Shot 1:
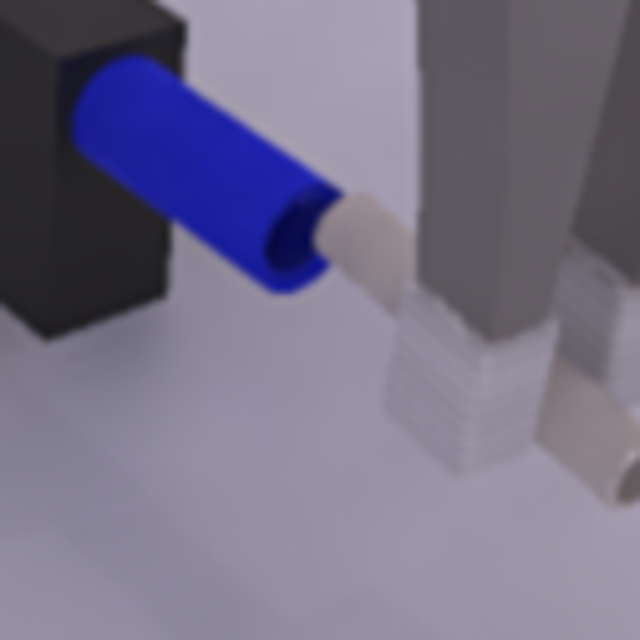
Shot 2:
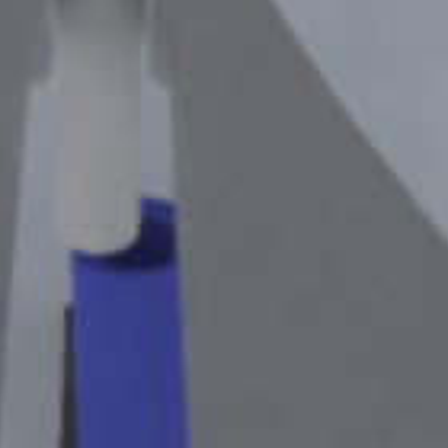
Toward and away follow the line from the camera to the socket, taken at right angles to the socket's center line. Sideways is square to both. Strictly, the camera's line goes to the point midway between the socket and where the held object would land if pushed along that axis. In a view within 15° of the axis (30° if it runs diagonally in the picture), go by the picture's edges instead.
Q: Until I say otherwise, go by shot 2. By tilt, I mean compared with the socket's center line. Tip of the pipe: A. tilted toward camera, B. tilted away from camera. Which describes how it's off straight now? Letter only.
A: A
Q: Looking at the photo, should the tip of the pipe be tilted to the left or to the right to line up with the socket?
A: To the right.
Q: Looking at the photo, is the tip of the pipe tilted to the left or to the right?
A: To the left.
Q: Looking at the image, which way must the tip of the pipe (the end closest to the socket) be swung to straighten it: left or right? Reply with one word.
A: right
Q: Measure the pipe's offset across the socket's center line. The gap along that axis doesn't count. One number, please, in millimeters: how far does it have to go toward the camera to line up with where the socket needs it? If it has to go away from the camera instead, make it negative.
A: -1.8 mm
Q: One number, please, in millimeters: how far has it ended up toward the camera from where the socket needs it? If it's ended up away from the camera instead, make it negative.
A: +1.8 mm
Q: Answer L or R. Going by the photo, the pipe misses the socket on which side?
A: L
